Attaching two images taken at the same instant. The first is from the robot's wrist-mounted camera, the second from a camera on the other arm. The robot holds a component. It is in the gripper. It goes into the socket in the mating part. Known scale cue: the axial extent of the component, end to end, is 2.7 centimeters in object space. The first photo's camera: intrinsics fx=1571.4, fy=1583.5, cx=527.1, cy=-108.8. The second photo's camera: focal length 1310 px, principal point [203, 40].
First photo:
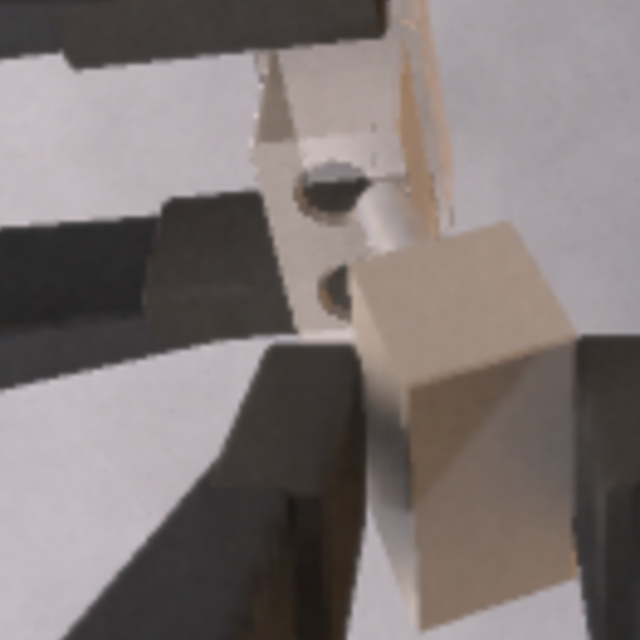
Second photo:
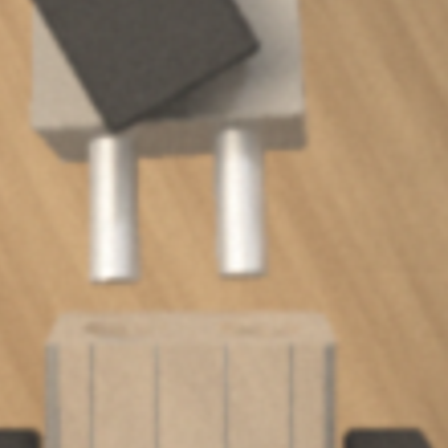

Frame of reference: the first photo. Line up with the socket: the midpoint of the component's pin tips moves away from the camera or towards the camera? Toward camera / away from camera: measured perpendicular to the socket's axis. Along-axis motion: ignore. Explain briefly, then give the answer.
The first photo: tip at [386, 259], socket at [347, 244]
The second photo: tip at [178, 278], socket at [191, 327]
Let g be the gap along the axis, d the offset away from the first photo's camera, and s the offset to the right in the first photo
s ≈ 3.5 mm
In the first photo it looks 1.1 mm out along the axis: 0.69 g + 0.72 d - 0.01 s = 1.1
In the second photo it looks 4.4 mm out along the axis: 0.98 g - 0.05 d + 0.21 s = 4.4
Solving: g = 3.6 mm, d = -1.9 mm
Answer: away
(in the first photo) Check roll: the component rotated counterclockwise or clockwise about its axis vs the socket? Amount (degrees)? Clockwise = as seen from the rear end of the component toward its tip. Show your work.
Across its tip, its midline runs from [361, 266] to [410, 253]
Matched to the socket, that would run from [361, 268] to [410, 251]
So it's rolled about 6° clockwise
Answer: 6 degrees clockwise
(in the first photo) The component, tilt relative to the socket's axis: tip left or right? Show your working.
Tip at [386, 259]
20 mm back along its center line: [463, 422]
If it were straight, that would be at [375, 449]
The difference has a component of 85.8 px right
At about 13.12 px/mm, that's 85.8 / 13.12 = 6.5 mm
Its rear end leans asin(6.5 / 20) = 19° that way, so its tip points left
Answer: left
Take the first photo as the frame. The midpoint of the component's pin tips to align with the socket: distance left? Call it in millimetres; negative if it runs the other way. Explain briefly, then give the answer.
Tip at [386, 259], socket at [347, 244]
Gap along the axis ≈ 3.7 mm
Pushed straight in, it lands at [388, 229]
Its miss has a component of 39.7 px right
Scale that way ≈ 11.26 px/mm
Offset = 39.7 / 11.26 = 3.5 mm
Answer: 3.5
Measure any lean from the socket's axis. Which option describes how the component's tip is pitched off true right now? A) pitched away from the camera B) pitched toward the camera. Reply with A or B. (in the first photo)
A
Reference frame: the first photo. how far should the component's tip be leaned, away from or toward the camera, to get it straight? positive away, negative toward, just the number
-6°
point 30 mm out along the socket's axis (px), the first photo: [321, 537]
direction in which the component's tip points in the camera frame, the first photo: [-0.37, -0.43, 0.83]
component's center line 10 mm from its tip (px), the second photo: [176, 172]
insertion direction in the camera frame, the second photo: [0.00, 1.00, 0.00]
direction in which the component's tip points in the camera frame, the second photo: [0.03, 0.94, -0.34]
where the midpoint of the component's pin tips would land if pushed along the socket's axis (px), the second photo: [178, 318]
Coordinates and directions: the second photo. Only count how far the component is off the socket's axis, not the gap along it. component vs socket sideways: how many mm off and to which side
1.2 mm, left
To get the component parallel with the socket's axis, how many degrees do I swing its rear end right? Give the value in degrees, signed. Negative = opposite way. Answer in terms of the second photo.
1
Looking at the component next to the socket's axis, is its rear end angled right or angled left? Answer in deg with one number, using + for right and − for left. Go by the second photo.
-1
